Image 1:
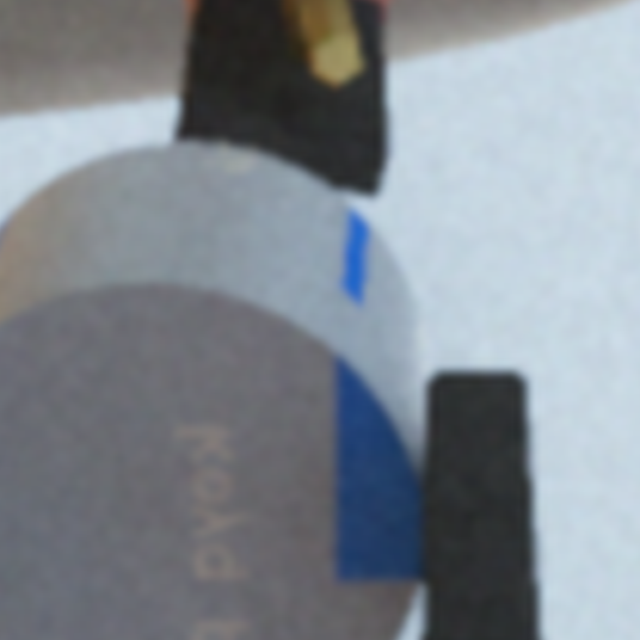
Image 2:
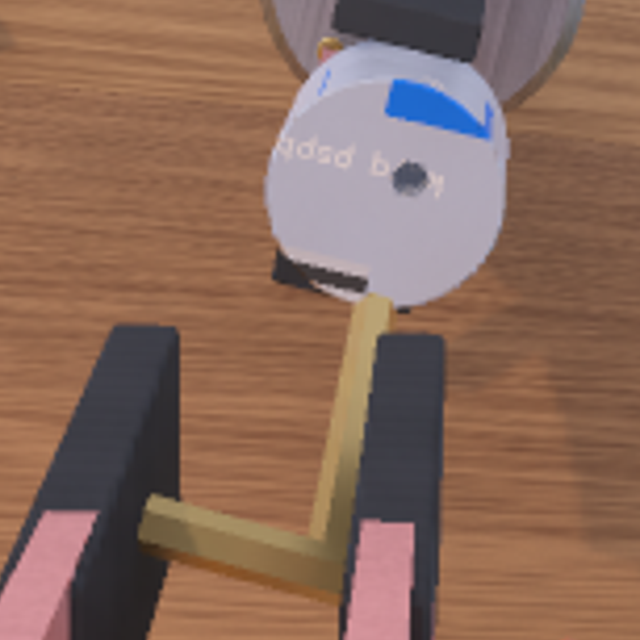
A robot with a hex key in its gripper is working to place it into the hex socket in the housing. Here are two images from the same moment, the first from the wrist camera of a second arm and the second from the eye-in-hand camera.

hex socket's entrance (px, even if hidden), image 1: [232, 330]
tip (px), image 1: [335, 59]
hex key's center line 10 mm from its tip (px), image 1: [326, 18]
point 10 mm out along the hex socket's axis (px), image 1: [243, 266]
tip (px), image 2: [375, 310]
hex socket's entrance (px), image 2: [409, 179]
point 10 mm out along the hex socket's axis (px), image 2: [404, 205]
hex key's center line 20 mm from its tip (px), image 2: [355, 423]
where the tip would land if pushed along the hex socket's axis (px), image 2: [409, 146]
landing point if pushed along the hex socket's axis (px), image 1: [300, 346]
